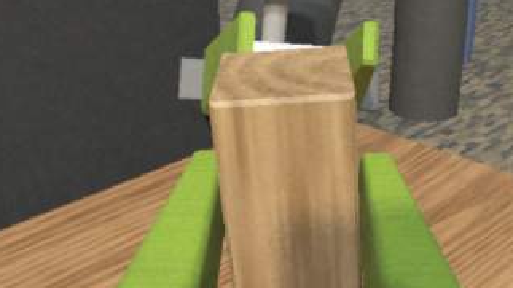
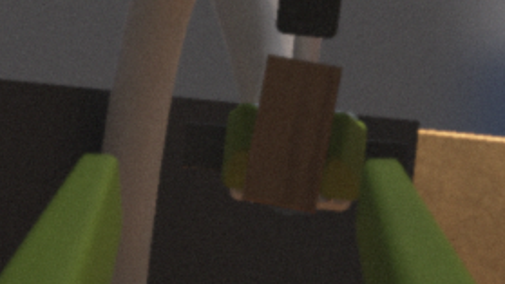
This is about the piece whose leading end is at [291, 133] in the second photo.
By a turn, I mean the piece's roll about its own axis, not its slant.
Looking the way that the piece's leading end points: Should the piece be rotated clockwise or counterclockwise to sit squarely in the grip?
Clockwise
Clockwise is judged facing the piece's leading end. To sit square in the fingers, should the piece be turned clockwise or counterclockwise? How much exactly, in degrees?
Counterclockwise, 5°
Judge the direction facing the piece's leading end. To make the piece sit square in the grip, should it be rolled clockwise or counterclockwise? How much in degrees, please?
Counterclockwise, 5°
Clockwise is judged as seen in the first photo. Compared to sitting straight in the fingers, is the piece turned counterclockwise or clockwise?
Counterclockwise
